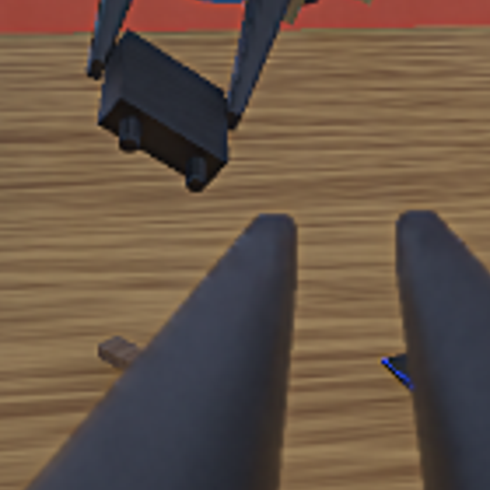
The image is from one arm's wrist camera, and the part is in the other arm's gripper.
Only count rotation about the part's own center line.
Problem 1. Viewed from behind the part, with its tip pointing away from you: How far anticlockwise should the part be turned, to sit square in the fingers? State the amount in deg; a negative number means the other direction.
-16.0
